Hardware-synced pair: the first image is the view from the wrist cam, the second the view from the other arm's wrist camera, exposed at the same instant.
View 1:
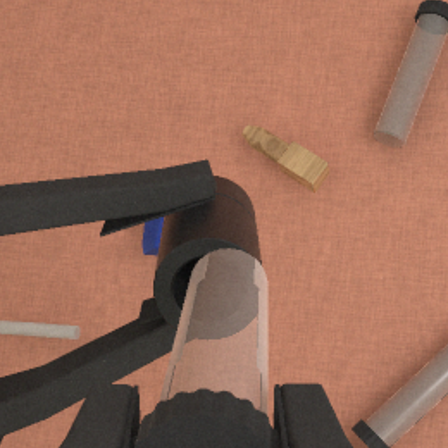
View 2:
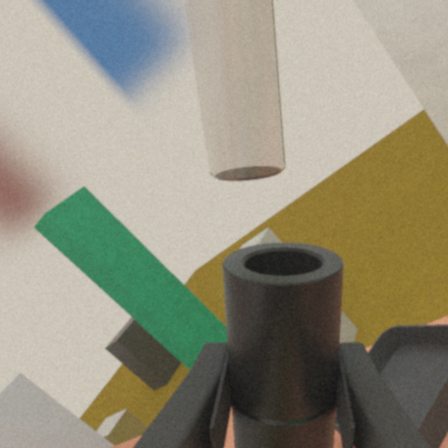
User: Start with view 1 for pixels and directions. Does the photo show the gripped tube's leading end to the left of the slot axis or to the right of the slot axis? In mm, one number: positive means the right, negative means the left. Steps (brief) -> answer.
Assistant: Tip at (228, 284), slot at (209, 290)
Gap along the axis ≈ 21.6 mm
Pushed straight in, it lands at (227, 253)
Its miss has a component of 19.0 px to the right
Scale that way ≈ 3.47 px/mm
Offset = 19.0 / 3.47 = 5.5 mm
Answer: 5.5
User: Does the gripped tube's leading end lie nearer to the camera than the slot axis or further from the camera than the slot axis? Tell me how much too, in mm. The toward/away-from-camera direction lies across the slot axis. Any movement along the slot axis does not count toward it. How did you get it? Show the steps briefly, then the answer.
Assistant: View 1: tip at (228, 284), slot at (209, 290)
View 2: tip at (248, 173), slot at (283, 260)
Let g be the gap along the axis, d the offset away from view 1's camera, and s the offset to the right in view 1
s ≈ 5.5 mm
In view 1 it looks -1.8 mm out along the axis: 0.41 g + 0.91 d - 0.03 s = -1.8
In view 2 it looks 23.3 mm out along the axis: 0.94 g - 0.11 d + 0.32 s = 23.3
Solving: g = 21.6 mm, d = -11.5 mm
Answer: nearer, 11.5 mm
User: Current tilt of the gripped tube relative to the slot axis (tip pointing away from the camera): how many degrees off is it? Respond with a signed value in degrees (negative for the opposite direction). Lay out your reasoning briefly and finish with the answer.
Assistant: Tip at (228, 284)
50 mm back along its center line: (218, 370)
If it were straight, that would be at (232, 382)
The difference has a component of 11.6 px nearer to the camera
At about 4.2 px/mm, that's 11.6 / 4.2 = 2.8 mm
Its tail end leans asin(2.8 / 50) = 3° that way, so its tip points further from the camera
Answer: 3
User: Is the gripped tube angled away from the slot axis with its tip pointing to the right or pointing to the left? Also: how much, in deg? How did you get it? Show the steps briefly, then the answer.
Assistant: Tip at (228, 284)
50 mm back along its center line: (218, 370)
If it were straight, that would be at (232, 382)
The difference has a component of 14.7 px to the left
At about 4.85 px/mm, that's 14.7 / 4.85 = 3.0 mm
Its tail end leans asin(3.0 / 50) = 3° that way, so its tip points to the right
Answer: right, 3 degrees
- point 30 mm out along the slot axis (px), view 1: (208, 338)
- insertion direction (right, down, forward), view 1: [-0.01, -0.45, 0.89]
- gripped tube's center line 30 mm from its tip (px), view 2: (234, 45)
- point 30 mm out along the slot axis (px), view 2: (282, 143)
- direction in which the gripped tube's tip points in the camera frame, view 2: [0.07, 0.89, 0.46]
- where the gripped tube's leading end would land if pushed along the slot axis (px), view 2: (251, 249)
